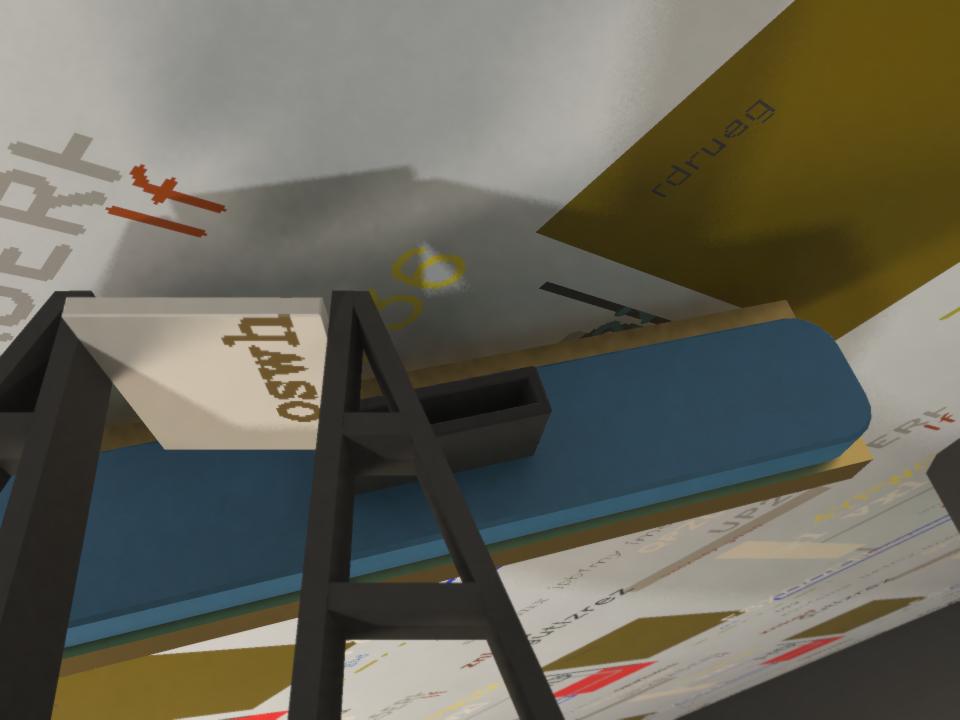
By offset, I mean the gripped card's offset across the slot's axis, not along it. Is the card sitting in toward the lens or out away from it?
in
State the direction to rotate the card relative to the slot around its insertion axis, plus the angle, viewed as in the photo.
counterclockwise, 16.5°
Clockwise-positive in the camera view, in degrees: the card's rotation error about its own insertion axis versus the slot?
16.5°
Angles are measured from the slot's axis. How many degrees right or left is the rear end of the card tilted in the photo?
7.4° left.
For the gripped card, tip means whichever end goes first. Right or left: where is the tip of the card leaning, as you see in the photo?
right
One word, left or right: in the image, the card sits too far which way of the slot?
left
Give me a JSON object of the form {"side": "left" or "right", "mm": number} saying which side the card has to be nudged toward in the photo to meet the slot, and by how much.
{"side": "right", "mm": 22.5}
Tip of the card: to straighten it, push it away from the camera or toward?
Toward
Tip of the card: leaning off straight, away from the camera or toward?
Away
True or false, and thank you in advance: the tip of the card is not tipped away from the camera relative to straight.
False
